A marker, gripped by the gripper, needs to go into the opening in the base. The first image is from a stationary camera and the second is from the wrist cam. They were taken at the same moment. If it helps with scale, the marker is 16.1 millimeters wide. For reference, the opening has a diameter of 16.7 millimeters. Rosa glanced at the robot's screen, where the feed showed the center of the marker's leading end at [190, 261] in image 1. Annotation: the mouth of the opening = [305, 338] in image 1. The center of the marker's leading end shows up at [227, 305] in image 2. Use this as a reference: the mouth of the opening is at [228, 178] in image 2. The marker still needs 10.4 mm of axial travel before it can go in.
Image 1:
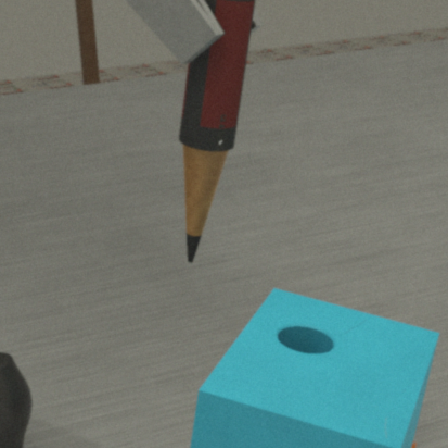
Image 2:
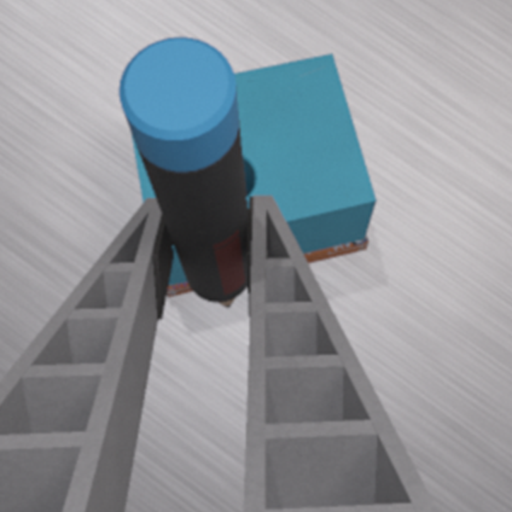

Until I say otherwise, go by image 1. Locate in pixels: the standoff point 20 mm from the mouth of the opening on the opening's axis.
[317, 277]

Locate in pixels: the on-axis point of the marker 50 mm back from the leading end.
[211, 102]

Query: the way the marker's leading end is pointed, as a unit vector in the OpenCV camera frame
[-0.15, 0.91, 0.39]

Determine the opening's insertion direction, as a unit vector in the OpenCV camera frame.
[-0.15, 0.91, 0.39]

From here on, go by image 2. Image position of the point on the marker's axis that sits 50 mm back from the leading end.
[216, 255]

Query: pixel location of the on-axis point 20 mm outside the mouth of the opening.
[225, 153]

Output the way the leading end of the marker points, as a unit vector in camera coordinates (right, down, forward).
[-0.05, 0.46, 0.89]

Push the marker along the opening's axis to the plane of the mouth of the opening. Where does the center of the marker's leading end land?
[229, 313]

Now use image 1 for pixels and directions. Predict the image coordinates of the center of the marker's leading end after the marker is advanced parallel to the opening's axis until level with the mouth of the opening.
[186, 292]

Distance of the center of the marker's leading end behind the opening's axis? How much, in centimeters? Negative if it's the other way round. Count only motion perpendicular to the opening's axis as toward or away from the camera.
1.74

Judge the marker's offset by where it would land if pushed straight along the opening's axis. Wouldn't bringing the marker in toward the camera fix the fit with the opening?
Yes

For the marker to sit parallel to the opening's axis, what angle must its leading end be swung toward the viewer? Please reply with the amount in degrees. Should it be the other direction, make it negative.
0.0
